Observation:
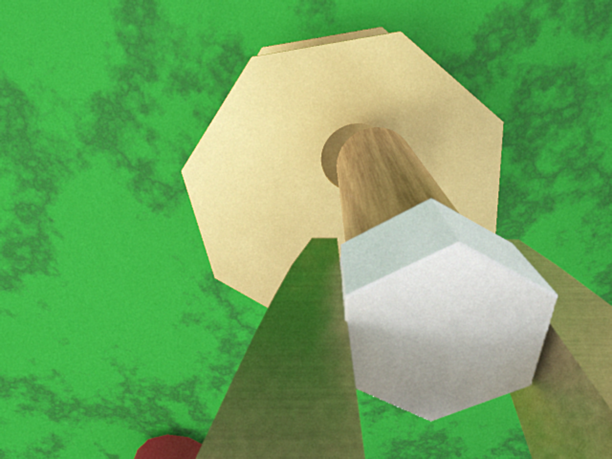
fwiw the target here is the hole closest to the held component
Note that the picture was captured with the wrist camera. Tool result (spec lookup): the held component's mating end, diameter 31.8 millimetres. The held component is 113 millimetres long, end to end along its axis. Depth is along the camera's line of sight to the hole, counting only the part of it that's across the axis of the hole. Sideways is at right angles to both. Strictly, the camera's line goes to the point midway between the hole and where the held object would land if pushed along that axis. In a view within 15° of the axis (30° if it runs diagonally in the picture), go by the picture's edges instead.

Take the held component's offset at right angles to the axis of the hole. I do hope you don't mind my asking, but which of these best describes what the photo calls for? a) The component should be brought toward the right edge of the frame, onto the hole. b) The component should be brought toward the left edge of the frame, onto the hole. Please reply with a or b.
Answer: b

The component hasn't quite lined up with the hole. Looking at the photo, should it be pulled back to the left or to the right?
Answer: It should be pulled back to the left.

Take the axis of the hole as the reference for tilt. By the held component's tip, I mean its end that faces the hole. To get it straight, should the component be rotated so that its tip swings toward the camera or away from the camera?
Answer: Toward the camera

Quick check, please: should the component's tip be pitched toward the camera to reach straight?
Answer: Yes

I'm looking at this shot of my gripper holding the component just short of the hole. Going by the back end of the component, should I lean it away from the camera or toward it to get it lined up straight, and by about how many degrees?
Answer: Away from the camera, 3°

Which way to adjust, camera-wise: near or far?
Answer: Far.

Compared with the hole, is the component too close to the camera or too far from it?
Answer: Too close

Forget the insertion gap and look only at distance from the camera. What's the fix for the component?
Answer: Move it away from the camera.
